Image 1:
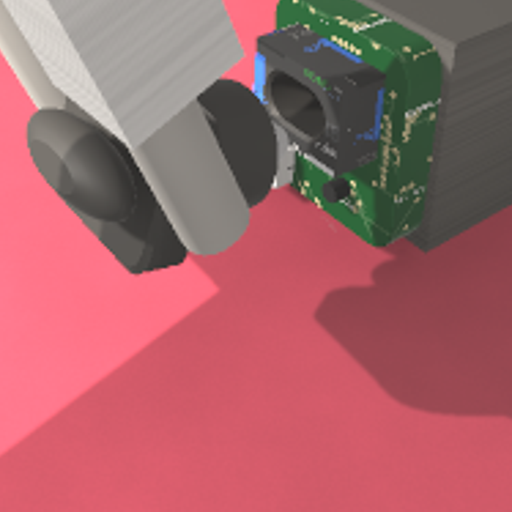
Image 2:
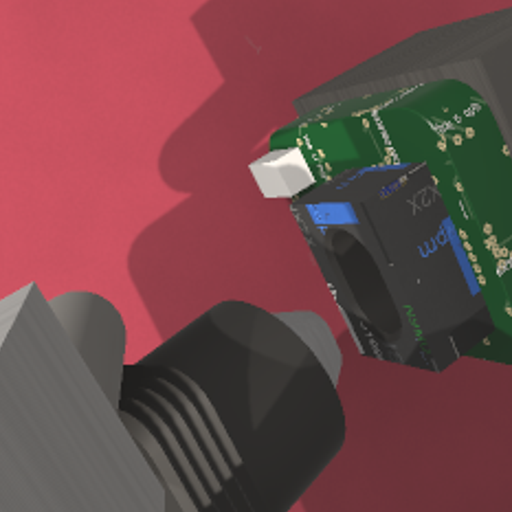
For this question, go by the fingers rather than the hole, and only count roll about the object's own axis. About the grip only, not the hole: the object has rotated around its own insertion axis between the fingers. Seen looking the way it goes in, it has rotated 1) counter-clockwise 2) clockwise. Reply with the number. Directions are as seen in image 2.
2
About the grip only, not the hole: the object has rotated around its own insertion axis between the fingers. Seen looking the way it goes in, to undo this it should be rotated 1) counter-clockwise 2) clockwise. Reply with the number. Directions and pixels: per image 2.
1
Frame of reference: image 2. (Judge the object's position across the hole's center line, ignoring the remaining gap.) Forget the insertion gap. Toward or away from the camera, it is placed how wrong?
Too far away from the camera
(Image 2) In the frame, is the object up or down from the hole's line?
It's down from the line in the frame.
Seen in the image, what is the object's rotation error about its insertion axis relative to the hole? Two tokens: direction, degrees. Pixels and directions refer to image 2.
clockwise 3
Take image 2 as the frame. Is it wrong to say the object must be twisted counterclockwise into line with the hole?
No
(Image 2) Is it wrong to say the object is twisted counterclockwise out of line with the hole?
Yes
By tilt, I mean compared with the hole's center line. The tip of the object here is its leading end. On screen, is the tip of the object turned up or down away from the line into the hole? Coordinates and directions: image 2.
up
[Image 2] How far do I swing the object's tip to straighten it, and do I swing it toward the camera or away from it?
14°, toward the camera
